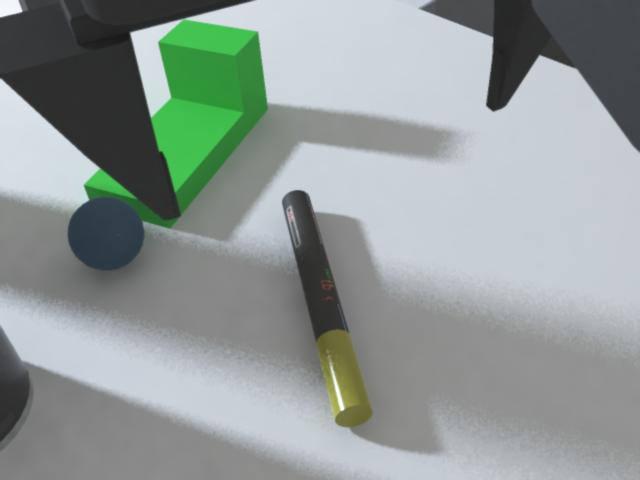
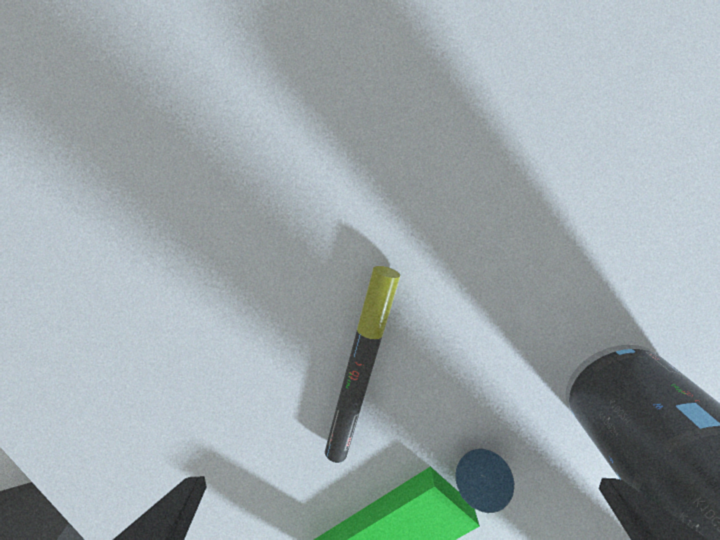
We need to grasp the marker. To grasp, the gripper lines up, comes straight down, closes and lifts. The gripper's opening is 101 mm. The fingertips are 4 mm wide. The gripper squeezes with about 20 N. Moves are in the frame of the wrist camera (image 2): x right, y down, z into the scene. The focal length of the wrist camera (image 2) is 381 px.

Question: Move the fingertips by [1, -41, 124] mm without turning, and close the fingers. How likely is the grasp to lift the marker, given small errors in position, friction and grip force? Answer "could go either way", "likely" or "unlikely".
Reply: likely
